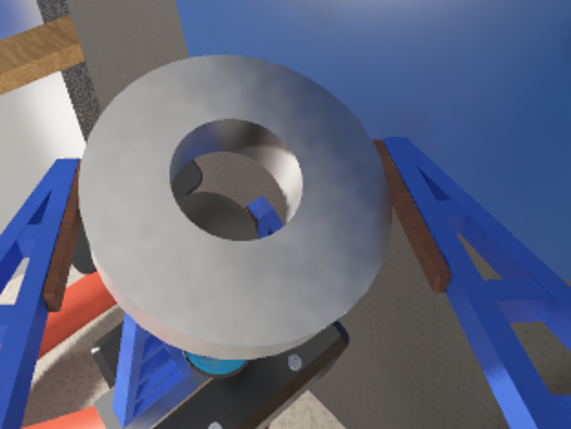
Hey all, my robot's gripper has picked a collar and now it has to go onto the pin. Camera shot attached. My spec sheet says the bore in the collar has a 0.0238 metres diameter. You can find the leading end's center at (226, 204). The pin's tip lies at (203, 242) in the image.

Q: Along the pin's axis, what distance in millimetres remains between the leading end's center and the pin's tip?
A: 10 mm

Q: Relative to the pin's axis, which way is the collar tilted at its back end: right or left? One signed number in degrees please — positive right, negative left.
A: 8

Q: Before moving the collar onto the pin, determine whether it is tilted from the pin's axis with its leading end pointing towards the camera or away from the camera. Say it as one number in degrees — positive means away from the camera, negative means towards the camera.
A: 3

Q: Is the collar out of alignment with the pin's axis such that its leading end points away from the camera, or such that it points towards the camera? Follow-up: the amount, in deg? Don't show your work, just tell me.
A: Away, 3 deg

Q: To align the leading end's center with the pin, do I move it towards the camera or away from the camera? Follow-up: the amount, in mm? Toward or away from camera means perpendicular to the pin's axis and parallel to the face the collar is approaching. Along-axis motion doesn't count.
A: Towards, 3 mm

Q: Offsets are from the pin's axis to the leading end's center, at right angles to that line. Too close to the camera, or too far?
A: Too far.

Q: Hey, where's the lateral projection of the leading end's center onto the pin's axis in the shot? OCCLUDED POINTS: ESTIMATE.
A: (200, 223)

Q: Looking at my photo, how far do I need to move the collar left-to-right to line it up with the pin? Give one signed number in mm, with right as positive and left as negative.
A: -6 mm

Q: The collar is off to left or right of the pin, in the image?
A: Right

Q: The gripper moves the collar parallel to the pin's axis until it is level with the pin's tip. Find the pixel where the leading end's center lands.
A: (227, 224)
